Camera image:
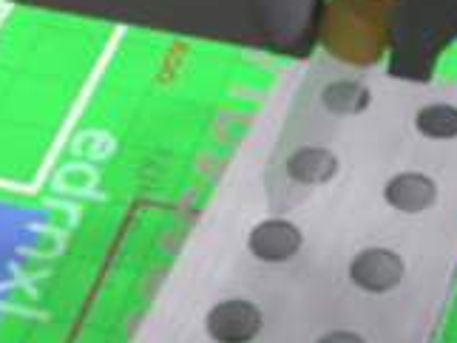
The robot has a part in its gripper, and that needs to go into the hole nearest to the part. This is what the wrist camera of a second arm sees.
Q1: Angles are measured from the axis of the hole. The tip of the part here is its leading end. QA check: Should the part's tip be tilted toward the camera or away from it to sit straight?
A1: The tip should be tilted 4.2° away from the camera.
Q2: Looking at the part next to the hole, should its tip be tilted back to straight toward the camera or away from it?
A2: Its tip should be tilted back away from the camera.
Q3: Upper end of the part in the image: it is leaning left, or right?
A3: right
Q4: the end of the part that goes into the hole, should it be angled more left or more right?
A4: right
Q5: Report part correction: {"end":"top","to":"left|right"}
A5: {"end":"top","to":"left"}
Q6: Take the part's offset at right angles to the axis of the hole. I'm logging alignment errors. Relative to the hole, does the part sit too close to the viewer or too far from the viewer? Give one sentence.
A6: It sits too far from the viewer.
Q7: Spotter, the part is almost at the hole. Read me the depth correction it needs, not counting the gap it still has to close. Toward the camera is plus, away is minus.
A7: +3 mm
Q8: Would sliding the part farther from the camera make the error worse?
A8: Yes
